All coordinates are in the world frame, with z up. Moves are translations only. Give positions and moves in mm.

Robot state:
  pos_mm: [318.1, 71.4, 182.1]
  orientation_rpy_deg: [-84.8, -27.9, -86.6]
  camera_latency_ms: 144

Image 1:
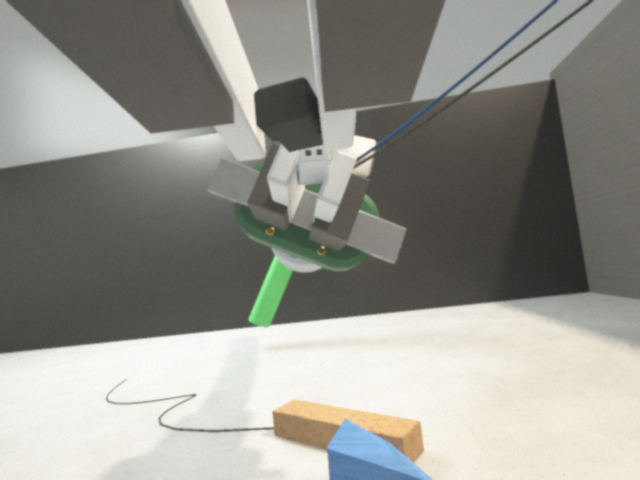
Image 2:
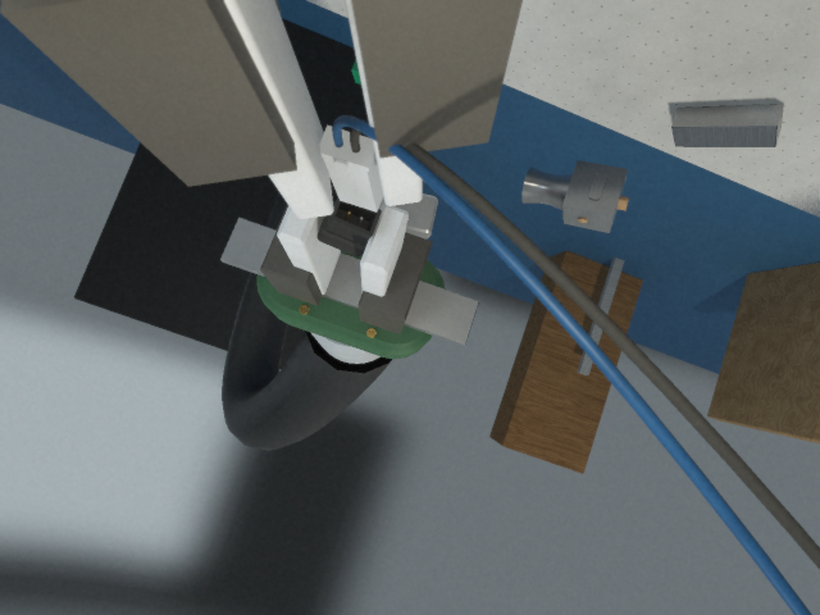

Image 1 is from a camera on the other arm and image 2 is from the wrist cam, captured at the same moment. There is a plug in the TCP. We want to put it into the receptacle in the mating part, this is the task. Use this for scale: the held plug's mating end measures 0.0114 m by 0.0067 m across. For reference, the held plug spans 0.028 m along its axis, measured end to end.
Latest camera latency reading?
144 ms
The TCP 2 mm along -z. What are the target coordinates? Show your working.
Now at [318.1, 71.4, 182.1]
Move by [0.0, 0.0, -2.0]
x: 318.1 + 0.0 = 318.1
y: 71.4 + 0.0 = 71.4
z: 182.1 - 2.0 = 180.1
Answer: [318.1, 71.4, 180.1]
